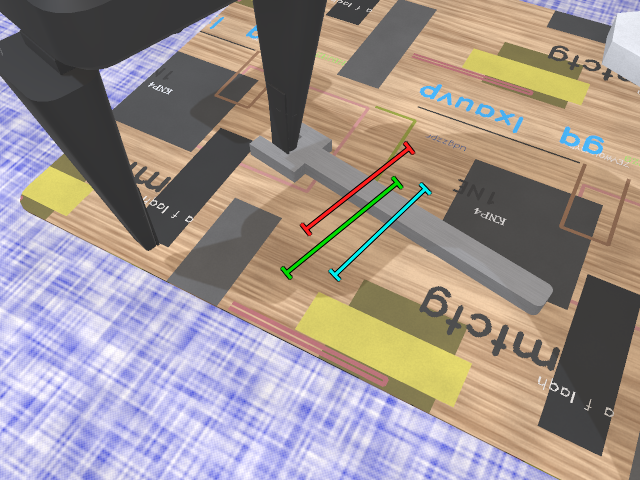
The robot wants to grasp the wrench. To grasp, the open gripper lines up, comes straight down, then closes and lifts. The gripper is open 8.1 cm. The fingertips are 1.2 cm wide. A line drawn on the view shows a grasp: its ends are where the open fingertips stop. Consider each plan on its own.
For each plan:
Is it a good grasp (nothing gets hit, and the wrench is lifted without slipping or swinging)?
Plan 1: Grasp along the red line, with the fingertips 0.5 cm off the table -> Yes.
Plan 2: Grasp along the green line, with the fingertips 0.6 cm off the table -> Yes.
